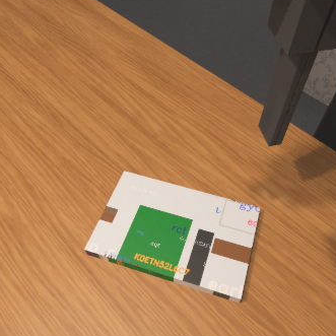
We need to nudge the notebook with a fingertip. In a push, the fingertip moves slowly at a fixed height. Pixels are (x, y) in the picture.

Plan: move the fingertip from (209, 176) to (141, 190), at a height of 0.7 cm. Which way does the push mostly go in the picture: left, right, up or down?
left

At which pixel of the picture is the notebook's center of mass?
(175, 230)

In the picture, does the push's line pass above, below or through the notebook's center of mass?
Above it

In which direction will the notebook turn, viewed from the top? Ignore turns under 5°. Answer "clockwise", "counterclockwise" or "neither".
counterclockwise
